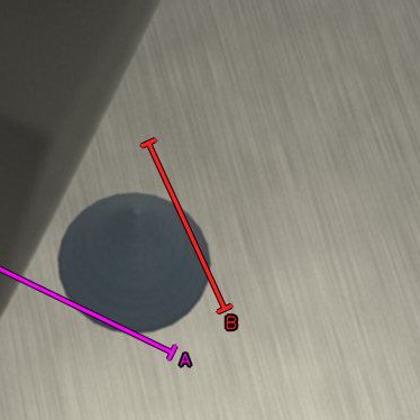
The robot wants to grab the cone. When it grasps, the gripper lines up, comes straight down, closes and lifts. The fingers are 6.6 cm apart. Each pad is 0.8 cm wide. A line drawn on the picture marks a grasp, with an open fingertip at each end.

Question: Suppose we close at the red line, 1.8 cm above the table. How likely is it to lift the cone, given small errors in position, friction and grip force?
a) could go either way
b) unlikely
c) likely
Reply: b
